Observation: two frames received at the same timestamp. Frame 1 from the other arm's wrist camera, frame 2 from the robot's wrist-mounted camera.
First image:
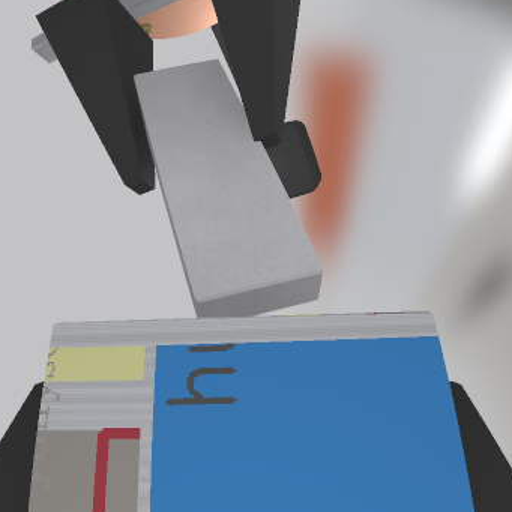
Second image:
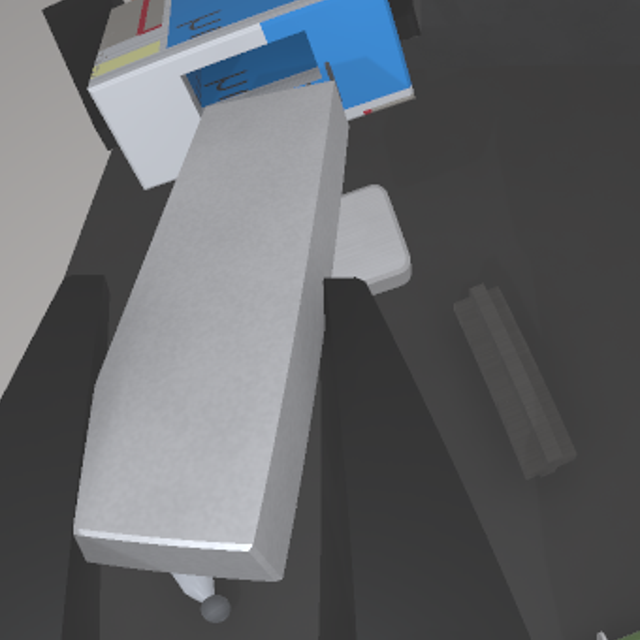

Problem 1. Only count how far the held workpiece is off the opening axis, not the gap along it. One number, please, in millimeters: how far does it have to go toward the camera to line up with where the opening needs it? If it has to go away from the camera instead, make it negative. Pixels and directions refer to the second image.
+2.5 mm
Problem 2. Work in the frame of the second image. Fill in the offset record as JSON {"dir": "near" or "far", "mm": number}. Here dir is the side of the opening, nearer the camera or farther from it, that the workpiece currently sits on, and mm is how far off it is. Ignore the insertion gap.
{"dir": "far", "mm": 2.5}
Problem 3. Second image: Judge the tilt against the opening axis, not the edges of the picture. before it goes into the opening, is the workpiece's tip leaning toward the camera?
yes
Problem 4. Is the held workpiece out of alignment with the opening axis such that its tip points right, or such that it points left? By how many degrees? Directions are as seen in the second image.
14 deg right
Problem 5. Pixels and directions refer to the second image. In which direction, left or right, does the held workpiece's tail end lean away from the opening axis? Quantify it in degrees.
14 deg left
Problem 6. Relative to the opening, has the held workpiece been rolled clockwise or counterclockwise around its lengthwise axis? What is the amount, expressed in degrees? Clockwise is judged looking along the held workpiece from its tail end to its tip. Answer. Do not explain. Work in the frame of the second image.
1 deg clockwise
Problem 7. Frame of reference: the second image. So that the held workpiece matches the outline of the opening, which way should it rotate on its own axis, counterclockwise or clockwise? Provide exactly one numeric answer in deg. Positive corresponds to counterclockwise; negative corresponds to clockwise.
1
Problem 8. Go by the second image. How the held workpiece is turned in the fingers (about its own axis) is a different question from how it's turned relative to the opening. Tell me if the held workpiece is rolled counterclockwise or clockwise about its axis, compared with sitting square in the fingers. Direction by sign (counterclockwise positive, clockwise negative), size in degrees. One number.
22
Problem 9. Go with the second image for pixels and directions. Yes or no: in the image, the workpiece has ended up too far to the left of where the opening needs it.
No
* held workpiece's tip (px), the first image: (261, 301)
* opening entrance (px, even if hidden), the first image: (248, 365)
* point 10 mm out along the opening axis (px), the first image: (246, 322)
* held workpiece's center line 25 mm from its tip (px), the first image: (228, 215)
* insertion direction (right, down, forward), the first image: [0.04, 0.85, -0.53]
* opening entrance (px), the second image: (251, 76)
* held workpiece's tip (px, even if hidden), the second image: (277, 114)
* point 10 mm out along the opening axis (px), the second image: (255, 99)
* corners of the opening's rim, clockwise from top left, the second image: (180, 75), (304, 30), (322, 78), (201, 120)
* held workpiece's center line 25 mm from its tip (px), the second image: (255, 198)
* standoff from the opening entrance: 12.9 mm
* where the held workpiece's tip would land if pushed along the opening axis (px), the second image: (271, 84)
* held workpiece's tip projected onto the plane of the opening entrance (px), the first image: (264, 357)
